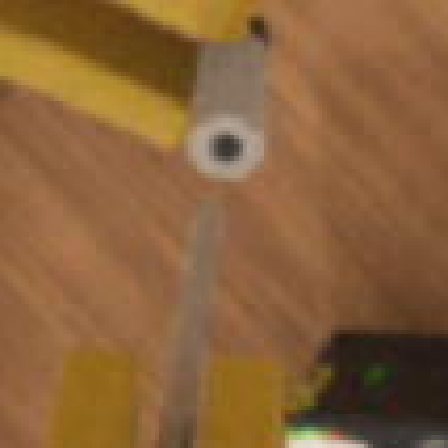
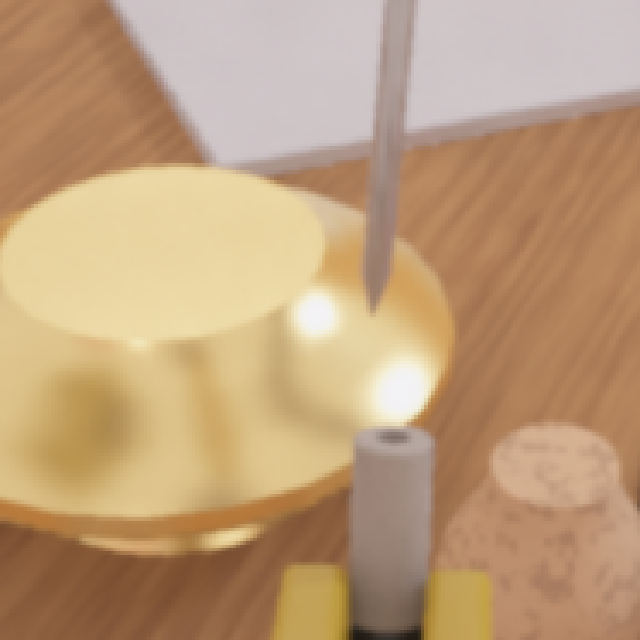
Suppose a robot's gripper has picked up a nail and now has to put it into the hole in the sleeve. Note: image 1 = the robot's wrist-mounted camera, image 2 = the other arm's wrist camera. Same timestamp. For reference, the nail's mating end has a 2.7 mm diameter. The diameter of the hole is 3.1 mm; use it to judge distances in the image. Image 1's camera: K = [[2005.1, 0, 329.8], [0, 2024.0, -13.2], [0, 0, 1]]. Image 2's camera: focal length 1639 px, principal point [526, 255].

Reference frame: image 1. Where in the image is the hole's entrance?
[225, 148]

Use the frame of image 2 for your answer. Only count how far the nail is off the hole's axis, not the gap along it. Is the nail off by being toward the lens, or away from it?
Toward the lens, 1.5 mm.

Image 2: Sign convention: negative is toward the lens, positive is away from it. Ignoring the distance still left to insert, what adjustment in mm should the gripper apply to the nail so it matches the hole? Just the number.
1.5

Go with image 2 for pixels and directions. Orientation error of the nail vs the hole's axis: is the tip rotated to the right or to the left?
left

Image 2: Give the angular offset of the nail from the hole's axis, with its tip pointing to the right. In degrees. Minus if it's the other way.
-3

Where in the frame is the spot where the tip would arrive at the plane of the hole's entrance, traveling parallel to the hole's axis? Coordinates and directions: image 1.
[218, 123]

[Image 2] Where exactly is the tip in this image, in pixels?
[371, 316]

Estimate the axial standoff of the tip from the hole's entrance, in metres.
0.0118

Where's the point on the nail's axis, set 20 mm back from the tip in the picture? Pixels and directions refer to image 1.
[190, 334]

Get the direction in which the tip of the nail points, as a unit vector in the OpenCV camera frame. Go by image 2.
[-0.11, 0.96, 0.27]

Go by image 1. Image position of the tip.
[211, 190]

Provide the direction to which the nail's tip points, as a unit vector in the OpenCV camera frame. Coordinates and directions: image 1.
[0.03, -0.48, 0.88]

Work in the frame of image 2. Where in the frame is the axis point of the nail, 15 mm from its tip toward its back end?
[387, 149]

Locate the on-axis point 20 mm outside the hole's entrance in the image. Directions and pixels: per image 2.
[401, 222]

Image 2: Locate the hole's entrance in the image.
[393, 437]

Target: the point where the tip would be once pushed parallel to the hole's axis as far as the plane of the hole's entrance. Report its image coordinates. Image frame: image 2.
[367, 442]

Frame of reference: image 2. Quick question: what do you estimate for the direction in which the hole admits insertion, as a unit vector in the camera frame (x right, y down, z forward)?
[-0.05, 0.96, 0.26]

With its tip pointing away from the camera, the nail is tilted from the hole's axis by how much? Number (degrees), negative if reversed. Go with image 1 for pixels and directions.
-3
